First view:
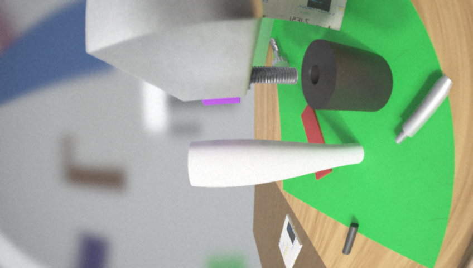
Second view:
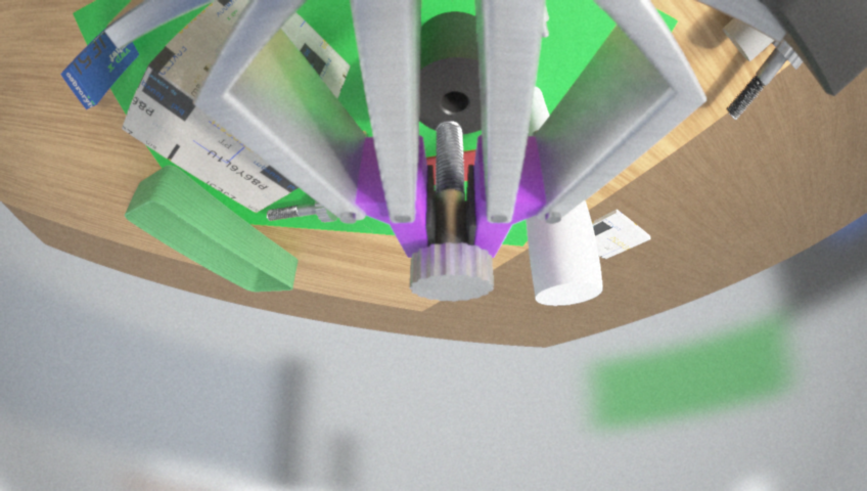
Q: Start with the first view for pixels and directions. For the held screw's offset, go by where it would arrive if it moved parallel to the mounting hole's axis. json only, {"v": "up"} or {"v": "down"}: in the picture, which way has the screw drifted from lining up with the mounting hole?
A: {"v": "down"}

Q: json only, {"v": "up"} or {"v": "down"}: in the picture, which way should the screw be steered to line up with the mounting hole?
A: {"v": "up"}

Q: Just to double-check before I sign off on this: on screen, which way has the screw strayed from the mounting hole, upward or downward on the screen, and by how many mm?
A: Downward, 2.0 mm

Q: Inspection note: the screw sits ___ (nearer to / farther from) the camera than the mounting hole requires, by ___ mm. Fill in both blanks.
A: Farther from, 8.0 mm

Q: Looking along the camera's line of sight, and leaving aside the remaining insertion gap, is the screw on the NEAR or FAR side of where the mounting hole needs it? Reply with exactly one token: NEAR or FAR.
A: FAR
